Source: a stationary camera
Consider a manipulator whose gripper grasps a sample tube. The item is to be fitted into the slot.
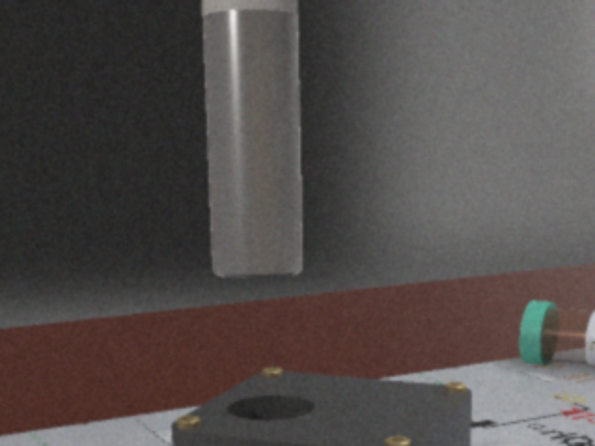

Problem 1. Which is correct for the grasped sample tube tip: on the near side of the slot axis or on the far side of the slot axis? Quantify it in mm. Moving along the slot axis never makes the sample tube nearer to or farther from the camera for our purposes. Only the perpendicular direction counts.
Far side, 0.2 mm

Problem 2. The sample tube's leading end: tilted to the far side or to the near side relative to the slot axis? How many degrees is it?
Near side, 4°

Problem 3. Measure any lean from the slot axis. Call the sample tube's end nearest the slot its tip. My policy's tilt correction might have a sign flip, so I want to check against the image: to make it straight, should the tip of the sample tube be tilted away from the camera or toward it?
The tip should be tilted away from the camera.
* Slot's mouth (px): (270, 407)
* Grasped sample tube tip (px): (257, 274)
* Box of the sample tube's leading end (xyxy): [217, 270, 298, 277]
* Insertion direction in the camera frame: [0.02, 0.95, 0.31]
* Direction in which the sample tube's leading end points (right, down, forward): [0.02, 0.97, 0.24]
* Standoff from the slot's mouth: 38.0 mm
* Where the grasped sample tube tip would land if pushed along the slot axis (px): (262, 407)
